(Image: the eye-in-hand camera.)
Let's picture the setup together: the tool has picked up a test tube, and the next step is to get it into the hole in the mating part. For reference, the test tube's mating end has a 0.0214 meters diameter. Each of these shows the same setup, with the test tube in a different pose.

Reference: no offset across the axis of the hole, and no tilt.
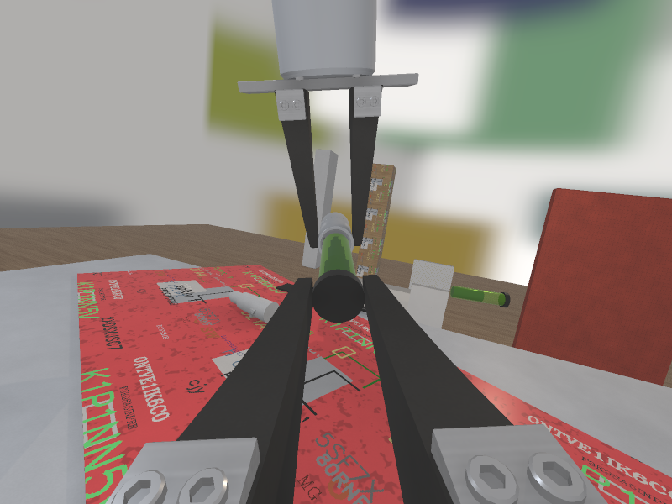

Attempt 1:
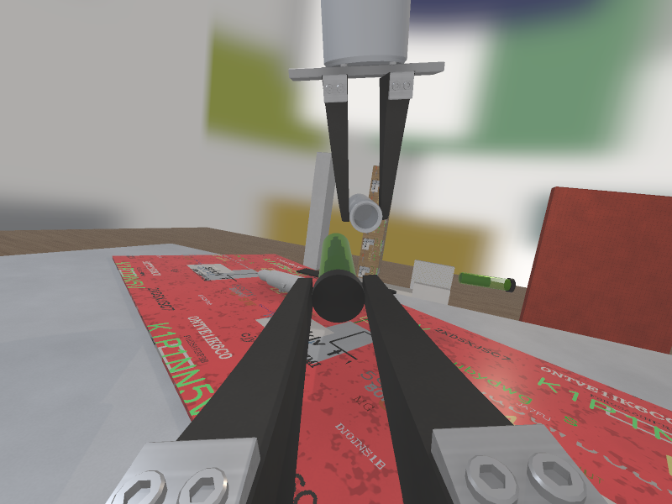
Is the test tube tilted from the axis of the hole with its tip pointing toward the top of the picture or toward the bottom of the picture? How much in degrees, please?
1° up

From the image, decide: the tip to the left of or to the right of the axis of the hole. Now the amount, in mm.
27.9 mm left

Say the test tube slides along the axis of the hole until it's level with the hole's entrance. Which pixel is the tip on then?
(335, 235)

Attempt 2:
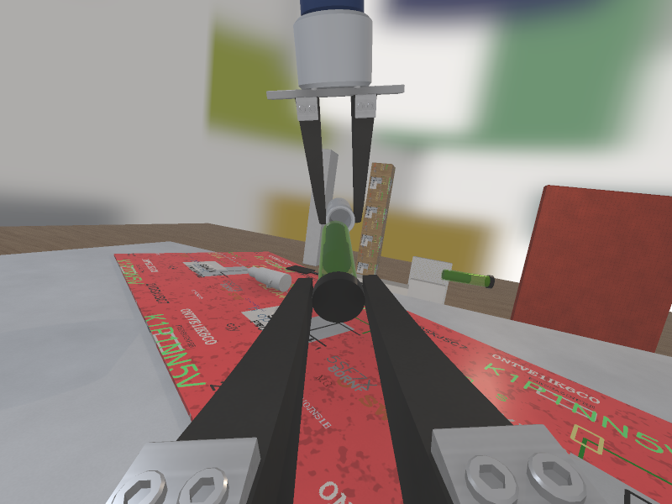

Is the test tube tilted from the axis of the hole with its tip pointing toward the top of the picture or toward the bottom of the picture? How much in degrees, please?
7° up

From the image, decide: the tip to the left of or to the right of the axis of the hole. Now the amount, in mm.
5.6 mm left

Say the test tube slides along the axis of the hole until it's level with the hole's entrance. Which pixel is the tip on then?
(334, 217)

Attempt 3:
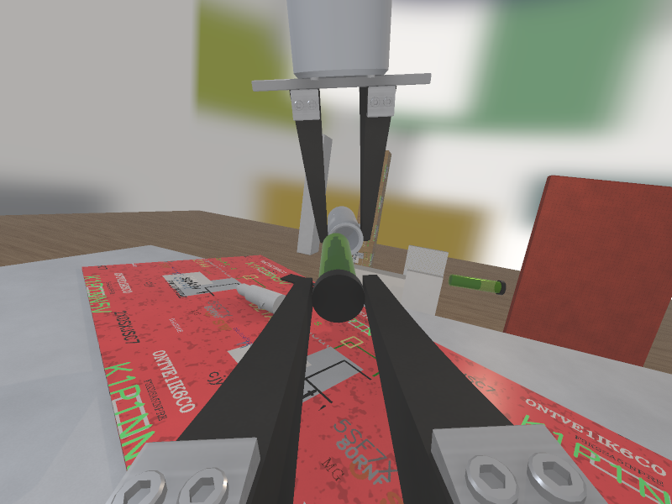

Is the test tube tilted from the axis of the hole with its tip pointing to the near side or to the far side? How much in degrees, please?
3° to the far side

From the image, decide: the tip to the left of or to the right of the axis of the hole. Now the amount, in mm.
8.6 mm left

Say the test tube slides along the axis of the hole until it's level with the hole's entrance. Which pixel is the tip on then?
(335, 241)

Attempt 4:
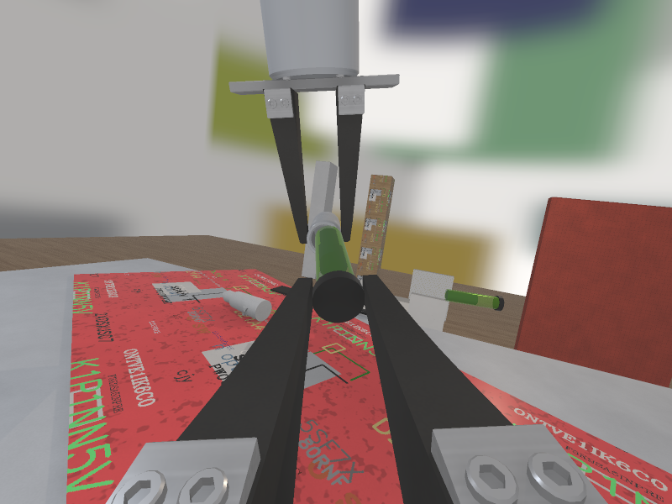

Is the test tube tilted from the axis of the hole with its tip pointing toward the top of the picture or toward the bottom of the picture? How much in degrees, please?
7° up

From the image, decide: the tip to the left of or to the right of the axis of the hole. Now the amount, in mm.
3.7 mm right

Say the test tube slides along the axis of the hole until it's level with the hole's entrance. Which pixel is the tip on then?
(328, 235)
